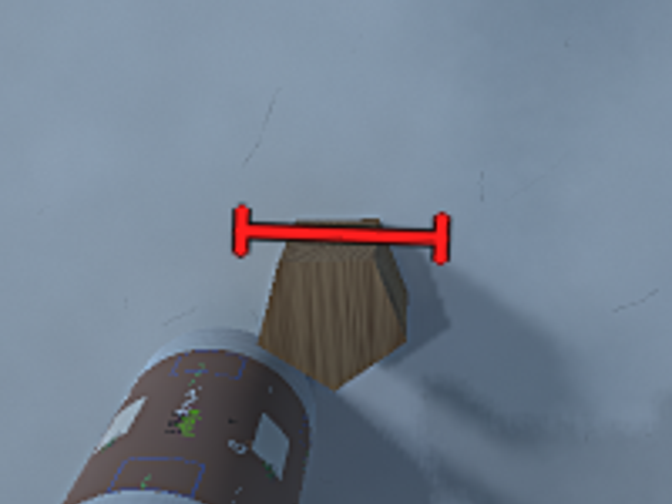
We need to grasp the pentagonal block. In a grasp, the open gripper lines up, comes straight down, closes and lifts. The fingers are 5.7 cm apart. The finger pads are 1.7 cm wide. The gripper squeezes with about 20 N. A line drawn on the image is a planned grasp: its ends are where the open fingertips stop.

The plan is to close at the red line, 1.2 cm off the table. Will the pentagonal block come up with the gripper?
Yes
